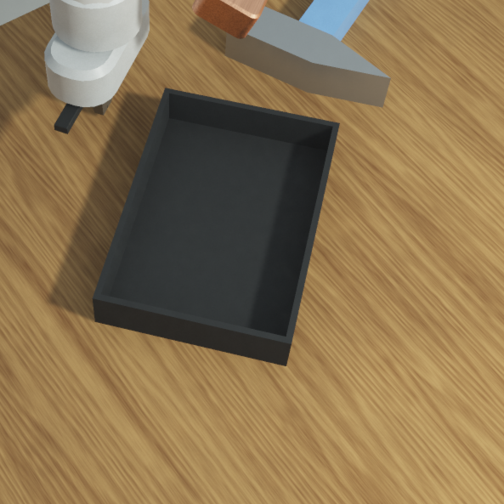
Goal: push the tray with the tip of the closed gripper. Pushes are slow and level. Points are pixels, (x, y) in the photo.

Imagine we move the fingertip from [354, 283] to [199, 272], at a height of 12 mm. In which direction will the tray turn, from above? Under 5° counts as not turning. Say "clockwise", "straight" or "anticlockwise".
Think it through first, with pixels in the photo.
In the photo, it goes mostly left.
The center of mass is at [221, 223].
The push's line passes below the center of mass.
Pushing left, below the center of mass, turns it clockwise.
Answer: clockwise
